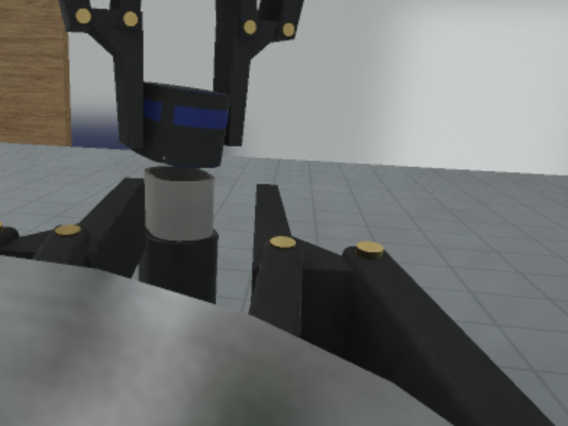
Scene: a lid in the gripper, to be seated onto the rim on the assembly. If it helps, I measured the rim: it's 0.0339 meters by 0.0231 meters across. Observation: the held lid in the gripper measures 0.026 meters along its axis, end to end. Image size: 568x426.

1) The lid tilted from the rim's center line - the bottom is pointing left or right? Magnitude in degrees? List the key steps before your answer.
Bottom at (175, 157)
20 mm back along its center line: (181, 104)
If it were straight, that would be at (176, 104)
The difference has a component of 5.5 px right
At about 2.67 px/mm, that's 5.5 / 2.67 = 2.1 mm
Its rear end leans asin(2.1 / 20) = 6° that way, so its bottom points left
Answer: left, 6 degrees
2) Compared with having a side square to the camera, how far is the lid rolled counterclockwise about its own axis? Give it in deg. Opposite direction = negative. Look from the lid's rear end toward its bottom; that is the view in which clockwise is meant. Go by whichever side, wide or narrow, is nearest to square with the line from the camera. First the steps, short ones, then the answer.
Across its bottom, its midline runs from (141, 155) to (206, 158)
Square to the camera, that would run from (137, 152) to (211, 161)
So it's rolled about 29° counterclockwise
Answer: 29
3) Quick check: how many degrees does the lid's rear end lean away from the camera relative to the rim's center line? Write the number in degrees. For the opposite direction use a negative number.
-1
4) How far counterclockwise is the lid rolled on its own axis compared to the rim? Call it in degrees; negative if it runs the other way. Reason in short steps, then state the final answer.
Across its bottom, its midline runs from (141, 155) to (206, 158)
Matched to the rim, that would run from (138, 154) to (210, 160)
So it's rolled about 13° counterclockwise
Answer: 13
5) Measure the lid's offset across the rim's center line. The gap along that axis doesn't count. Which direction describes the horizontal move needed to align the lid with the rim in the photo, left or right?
Right
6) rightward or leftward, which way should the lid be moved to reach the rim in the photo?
rightward
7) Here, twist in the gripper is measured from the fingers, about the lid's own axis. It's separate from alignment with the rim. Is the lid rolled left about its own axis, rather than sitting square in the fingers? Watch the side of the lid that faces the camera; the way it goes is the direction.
no
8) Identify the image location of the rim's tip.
(178, 173)
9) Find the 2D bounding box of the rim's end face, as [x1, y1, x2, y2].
[144, 165, 214, 182]
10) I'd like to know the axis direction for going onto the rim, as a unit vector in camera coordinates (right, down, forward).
[-0.03, 0.97, 0.24]
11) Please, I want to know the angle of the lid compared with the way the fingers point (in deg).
6 degrees
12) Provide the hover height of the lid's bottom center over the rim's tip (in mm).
5.0 mm
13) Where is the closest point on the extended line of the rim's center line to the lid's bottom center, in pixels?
(178, 160)
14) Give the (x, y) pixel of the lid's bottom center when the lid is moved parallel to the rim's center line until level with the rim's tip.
(174, 169)
